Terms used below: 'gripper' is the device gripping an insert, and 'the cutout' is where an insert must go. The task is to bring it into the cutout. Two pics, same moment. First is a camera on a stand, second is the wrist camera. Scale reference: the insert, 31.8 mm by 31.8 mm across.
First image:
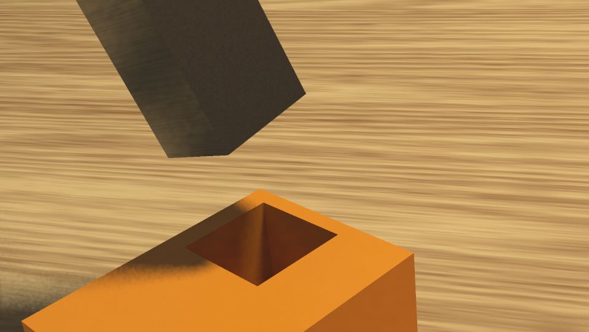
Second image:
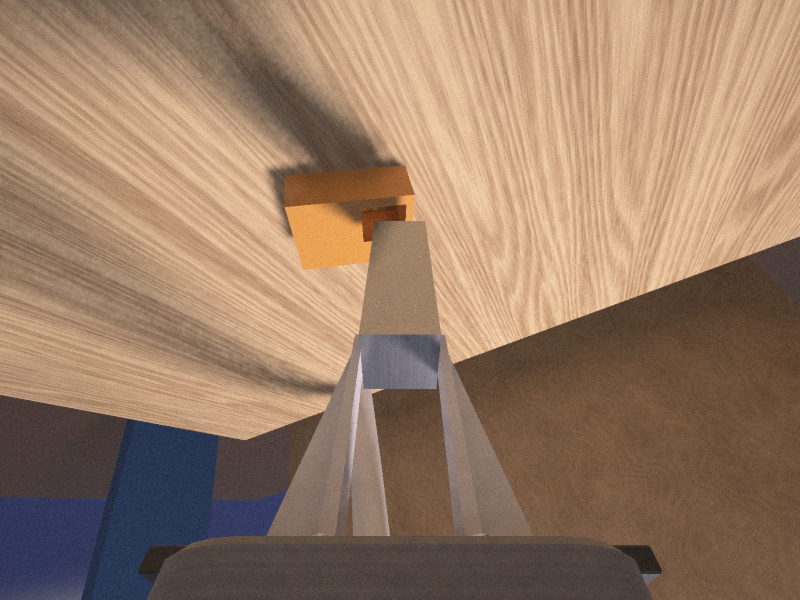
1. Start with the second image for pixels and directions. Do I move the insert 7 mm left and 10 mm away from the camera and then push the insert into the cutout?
Not yet. Tilt the insert's rear end 7° right and 20° away from the camera, pivoting on its tip. Then make that move, and push it straight in.

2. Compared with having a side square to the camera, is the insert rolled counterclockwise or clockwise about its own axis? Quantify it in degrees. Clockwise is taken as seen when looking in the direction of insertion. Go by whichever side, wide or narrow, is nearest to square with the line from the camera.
0°
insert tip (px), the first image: (236, 126)
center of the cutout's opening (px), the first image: (260, 241)
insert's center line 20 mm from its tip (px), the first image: (202, 66)
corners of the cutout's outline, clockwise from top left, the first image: (184, 247), (263, 202), (338, 234), (257, 286)
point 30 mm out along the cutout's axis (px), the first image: (247, 149)
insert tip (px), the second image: (400, 243)
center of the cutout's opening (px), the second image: (384, 224)
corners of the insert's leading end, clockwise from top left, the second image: (374, 221), (425, 221), (423, 264), (376, 264)
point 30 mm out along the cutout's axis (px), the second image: (391, 253)
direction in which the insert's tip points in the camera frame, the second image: [0.00, -0.59, 0.81]
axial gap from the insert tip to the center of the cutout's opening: 32 mm
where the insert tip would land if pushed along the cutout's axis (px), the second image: (391, 211)
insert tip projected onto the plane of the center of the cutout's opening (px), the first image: (249, 221)

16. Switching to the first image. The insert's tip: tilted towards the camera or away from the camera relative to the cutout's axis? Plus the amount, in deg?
8° towards
